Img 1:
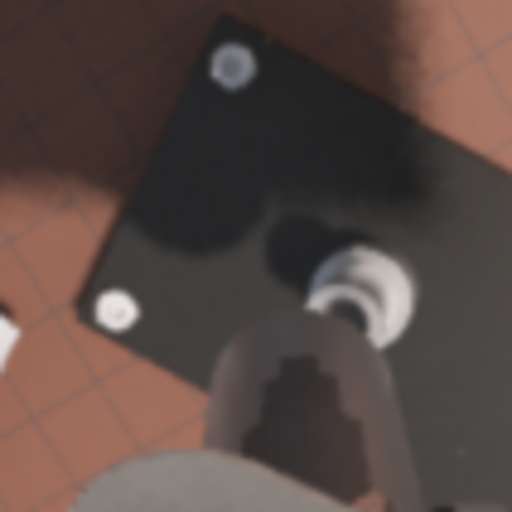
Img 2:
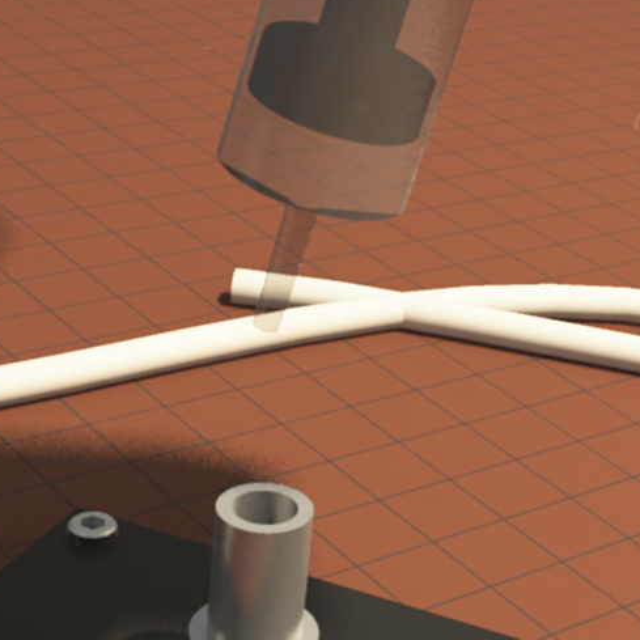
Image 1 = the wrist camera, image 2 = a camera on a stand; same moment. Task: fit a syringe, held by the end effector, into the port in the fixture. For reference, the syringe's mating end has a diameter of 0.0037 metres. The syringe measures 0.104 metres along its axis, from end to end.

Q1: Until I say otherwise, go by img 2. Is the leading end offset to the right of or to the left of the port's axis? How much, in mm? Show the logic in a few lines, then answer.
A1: Leading end at [265, 326], port at [265, 507]
Gap along the axis ≈ 22.5 mm
Pushed straight in, it lands at [250, 504]
Its miss has a component of 15.0 px left
Scale that way ≈ 8.81 px/mm
Offset = 15.0 / 8.81 = 1.7 mm
=> left, 1.7 mm

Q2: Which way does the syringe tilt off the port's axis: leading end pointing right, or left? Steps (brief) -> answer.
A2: Leading end at [265, 326]
30 mm back along its center line: [343, 79]
If it were straight, that would be at [287, 68]
The difference has a component of 56.2 px right
At about 9.55 px/mm, that's 56.2 / 9.55 = 5.9 mm
Its tail end leans asin(5.9 / 30) = 11° that way, so its leading end points left
=> left

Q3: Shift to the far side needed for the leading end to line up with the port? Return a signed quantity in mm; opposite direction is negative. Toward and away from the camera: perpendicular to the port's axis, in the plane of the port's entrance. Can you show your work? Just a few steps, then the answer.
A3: Img 2: leading end at [265, 326], port at [265, 507]
Img 1: leading end at [300, 357], port at [342, 324]
Let g be the gap along the axis, d the offset away from img 2's camera, and s the offset to the right in img 2
s ≈ -1.7 mm
In img 2 it looks 19.7 mm out along the axis: 0.86 g + 0.51 d = 19.7
In img 1 it looks 6.5 mm out along the axis: 0.27 g - 0.82 d - 0.51 s = 6.5
Solving: g = 22.6 mm, d = 0.6 mm
=> -0.6
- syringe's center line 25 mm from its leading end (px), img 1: [302, 414]
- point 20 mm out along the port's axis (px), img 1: [316, 358]
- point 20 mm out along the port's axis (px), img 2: [279, 350]
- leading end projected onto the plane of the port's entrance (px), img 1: [330, 319]

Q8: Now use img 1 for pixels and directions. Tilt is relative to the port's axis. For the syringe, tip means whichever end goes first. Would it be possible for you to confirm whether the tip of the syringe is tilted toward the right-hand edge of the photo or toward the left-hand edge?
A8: It is tilted toward the left-hand edge.

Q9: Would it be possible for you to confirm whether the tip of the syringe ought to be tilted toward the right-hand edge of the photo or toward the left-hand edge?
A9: It ought to be tilted toward the right-hand edge.

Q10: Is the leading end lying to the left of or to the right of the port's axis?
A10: left

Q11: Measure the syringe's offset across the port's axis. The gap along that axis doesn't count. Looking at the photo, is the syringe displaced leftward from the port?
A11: Yes
